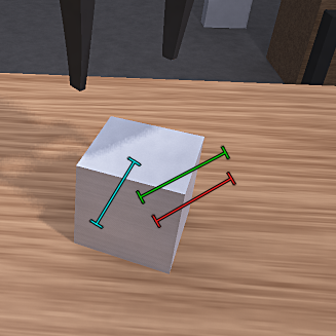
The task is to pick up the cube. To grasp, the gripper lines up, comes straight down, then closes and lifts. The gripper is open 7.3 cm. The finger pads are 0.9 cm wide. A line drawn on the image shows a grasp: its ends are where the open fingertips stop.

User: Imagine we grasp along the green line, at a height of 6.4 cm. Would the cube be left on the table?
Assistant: Yes
